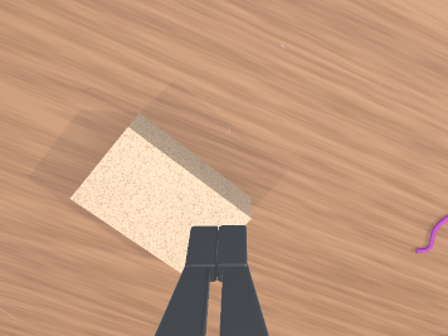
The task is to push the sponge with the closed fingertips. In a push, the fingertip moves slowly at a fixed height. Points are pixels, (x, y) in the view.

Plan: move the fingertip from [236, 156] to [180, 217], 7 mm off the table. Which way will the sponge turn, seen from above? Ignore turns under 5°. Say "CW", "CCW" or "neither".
CW
